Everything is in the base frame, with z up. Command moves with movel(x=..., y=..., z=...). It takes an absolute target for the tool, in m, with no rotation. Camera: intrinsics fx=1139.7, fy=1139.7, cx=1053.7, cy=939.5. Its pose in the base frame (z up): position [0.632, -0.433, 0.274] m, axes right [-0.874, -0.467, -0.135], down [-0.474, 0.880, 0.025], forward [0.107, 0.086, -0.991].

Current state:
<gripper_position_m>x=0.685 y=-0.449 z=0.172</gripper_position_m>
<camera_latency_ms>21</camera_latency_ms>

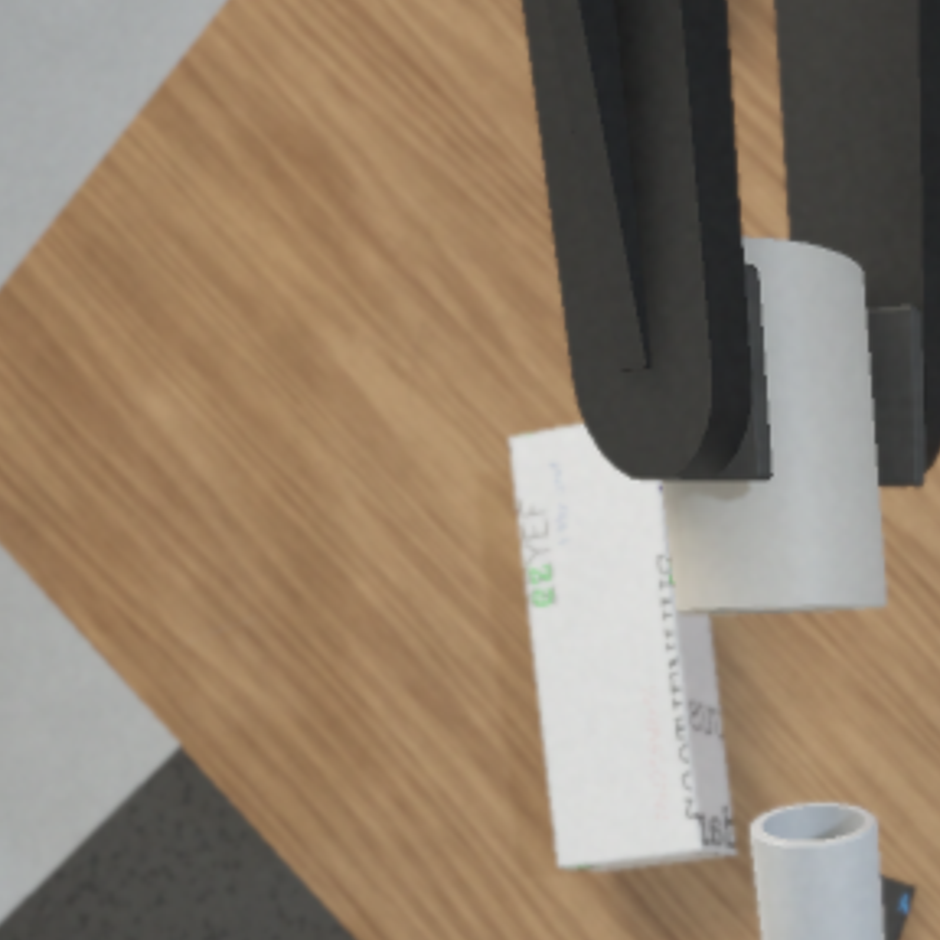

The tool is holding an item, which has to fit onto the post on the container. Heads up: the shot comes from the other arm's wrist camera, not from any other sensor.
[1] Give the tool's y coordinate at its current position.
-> -0.449 m

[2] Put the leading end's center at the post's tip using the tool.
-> movel(x=0.676, y=-0.432, z=0.163)
